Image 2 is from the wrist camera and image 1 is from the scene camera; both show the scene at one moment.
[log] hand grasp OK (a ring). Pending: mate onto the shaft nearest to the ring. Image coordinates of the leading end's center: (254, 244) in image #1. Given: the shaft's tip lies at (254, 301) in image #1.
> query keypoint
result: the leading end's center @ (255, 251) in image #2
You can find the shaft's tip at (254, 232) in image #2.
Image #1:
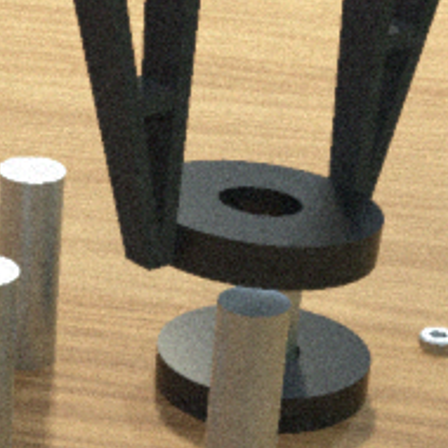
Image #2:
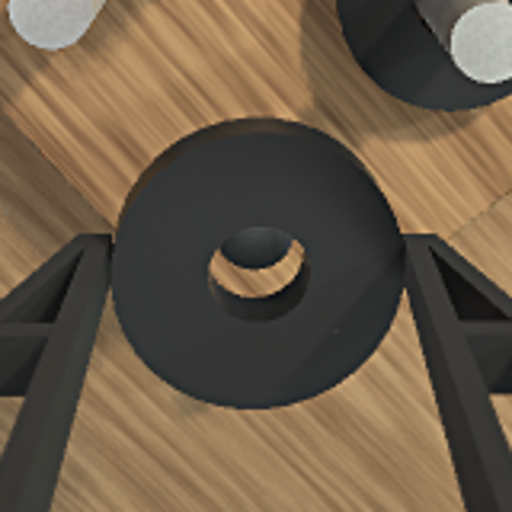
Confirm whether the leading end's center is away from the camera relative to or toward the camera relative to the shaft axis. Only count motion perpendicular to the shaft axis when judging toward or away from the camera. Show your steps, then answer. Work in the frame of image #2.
Image #2: leading end at (255, 251), shaft at (254, 232)
Image #1: leading end at (254, 244), shaft at (254, 301)
Let g be the gap along the axis, d the offset away from image #2's camera, and s the offset to the right in image #2
s ≈ 0.1 mm
In image #2 it looks 2.4 mm out along the axis: 0.4 g + 0.92 d = 2.4
In image #1 it looks 8.5 mm out along the axis: 0.91 g - 0.29 d + 0.3 s = 8.5
Solving: g = 8.9 mm, d = -1.3 mm
Answer: Toward
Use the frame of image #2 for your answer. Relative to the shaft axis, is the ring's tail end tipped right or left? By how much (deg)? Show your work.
Leading end at (255, 251)
10 mm back along its center line: (261, 285)
If it were straight, that would be at (254, 286)
The difference has a component of 6.6 px right
At about 8.1 px/mm, that's 6.6 / 8.1 = 0.8 mm
Its tail end leans asin(0.8 / 10) = 5° that way, so its leading end points left
Answer: Right, 5°
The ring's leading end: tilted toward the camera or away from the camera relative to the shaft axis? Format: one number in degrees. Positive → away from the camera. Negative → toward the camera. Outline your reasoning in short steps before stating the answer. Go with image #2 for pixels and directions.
Leading end at (255, 251)
10 mm back along its center line: (261, 285)
If it were straight, that would be at (254, 286)
The difference has a component of 0.7 px toward the camera
At about 7.51 px/mm, that's 0.7 / 7.51 = 0.1 mm
Its tail end leans asin(0.1 / 10) = 1° that way, so its leading end points away from the camera
Answer: 1
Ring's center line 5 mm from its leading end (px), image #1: (258, 213)
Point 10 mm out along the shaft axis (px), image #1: (259, 241)
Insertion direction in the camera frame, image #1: [-0.04, 0.88, 0.48]
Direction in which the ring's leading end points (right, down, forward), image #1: [-0.10, 0.90, 0.42]
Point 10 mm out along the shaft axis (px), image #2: (254, 264)
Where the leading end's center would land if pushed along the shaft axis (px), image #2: (255, 224)
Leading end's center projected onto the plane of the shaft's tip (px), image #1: (248, 298)
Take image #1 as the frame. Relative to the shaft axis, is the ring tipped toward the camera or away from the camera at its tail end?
Away
